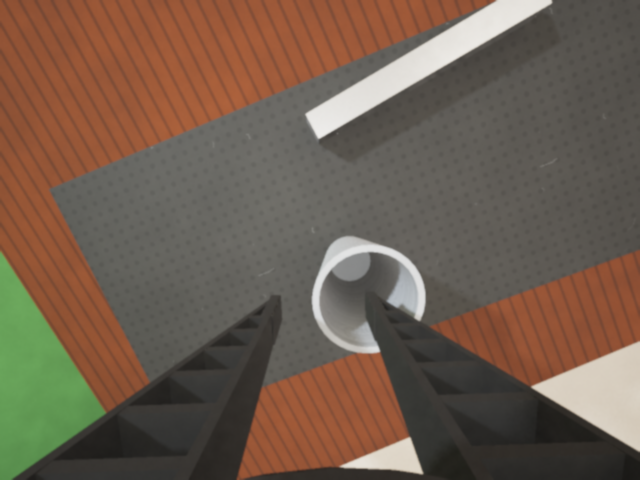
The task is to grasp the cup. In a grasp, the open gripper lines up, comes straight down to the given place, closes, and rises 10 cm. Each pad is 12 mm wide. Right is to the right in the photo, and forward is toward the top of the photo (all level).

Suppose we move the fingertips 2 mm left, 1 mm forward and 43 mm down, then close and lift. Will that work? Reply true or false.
true

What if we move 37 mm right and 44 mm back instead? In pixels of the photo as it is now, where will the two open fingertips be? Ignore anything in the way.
[347, 380] and [427, 377]

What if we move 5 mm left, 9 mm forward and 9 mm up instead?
[268, 298] and [357, 295]
